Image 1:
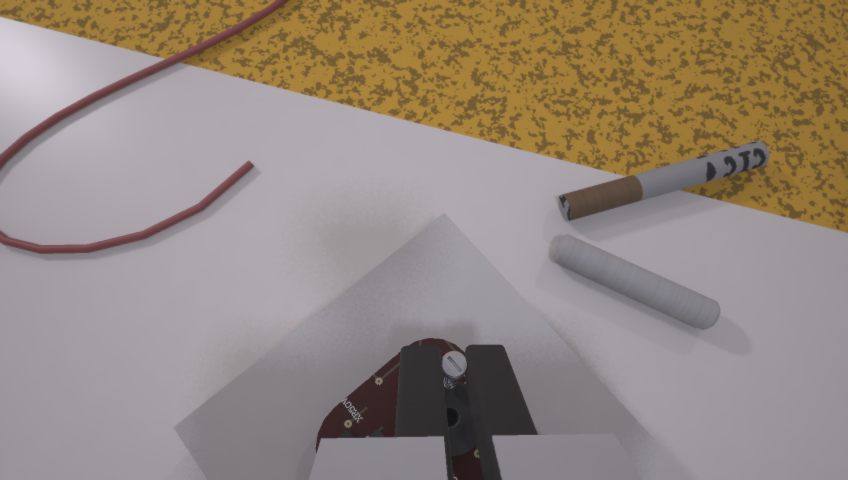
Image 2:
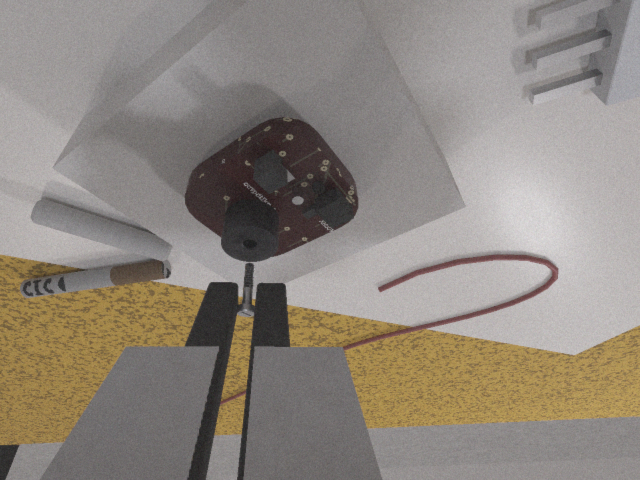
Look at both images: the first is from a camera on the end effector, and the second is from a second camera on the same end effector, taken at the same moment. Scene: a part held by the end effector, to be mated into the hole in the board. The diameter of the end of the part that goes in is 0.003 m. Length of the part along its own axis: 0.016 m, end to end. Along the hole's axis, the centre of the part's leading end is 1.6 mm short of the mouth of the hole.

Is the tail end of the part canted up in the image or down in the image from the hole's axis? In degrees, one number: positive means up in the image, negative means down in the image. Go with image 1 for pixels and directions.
9

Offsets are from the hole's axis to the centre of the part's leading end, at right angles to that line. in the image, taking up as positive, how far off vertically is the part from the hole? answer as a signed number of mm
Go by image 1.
+7.6 mm

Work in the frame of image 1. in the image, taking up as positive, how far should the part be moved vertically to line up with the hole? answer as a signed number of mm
-7.6 mm
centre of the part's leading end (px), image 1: [449, 382]
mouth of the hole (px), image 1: [449, 417]
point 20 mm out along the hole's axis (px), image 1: [456, 415]
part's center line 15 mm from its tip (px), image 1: [454, 365]
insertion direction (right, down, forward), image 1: [-0.01, 0.33, 0.94]
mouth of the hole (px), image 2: [249, 245]
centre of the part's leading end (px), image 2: [250, 264]
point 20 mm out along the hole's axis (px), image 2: [245, 304]
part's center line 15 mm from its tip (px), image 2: [246, 311]
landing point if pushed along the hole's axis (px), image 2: [250, 260]
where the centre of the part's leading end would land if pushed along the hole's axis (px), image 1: [449, 383]
